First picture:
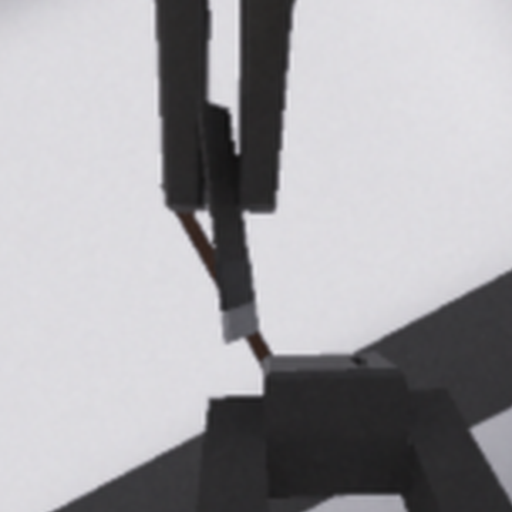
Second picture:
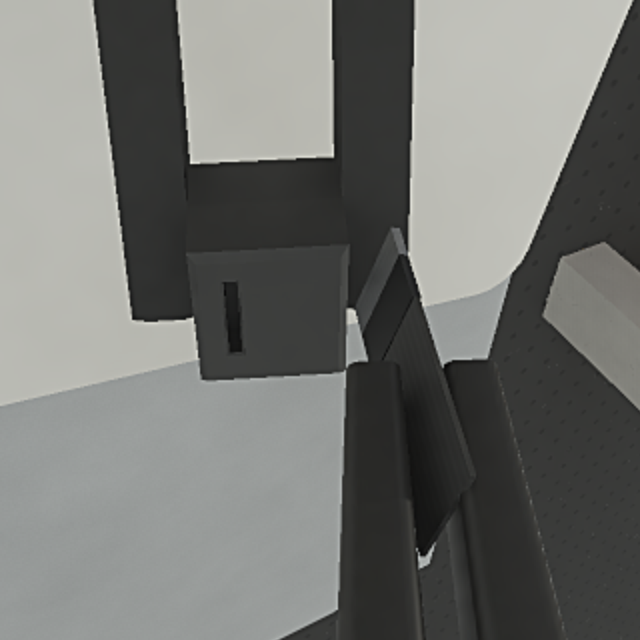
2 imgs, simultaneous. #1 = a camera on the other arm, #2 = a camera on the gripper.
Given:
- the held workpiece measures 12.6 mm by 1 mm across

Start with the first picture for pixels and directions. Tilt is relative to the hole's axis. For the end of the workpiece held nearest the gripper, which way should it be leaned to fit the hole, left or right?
right
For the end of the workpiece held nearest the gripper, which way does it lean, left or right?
left
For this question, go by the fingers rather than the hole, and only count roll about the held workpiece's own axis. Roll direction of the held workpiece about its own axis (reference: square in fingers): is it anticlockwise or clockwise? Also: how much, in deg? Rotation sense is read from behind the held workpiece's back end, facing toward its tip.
clockwise, 16.8°
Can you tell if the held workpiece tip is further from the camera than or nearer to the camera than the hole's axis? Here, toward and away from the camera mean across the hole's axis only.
nearer
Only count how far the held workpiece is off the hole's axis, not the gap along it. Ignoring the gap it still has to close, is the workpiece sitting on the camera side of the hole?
Yes
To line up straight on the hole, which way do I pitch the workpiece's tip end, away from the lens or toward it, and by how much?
Toward the lens, 2.0°
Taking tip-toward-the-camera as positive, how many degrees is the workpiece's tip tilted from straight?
-2.0 degrees
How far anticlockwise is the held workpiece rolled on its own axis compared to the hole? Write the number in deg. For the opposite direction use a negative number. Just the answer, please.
-17.0
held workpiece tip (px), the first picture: (242, 337)
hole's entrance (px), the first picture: (359, 360)
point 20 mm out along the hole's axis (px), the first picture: (352, 219)
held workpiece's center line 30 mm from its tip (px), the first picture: (214, 108)
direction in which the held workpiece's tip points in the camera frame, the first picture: [0.12, 0.99, -0.07]
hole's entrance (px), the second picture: (233, 320)
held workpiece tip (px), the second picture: (376, 269)
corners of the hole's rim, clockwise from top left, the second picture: (223, 283), (237, 283), (242, 353), (229, 354)
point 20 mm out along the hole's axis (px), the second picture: (237, 466)
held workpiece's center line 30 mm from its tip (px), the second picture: (445, 511)
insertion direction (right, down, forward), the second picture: [-0.07, -0.67, 0.74]
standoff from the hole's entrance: 5 mm
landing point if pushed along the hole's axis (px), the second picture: (371, 237)
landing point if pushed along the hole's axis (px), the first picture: (244, 375)
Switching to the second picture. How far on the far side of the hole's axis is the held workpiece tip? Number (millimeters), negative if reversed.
-12
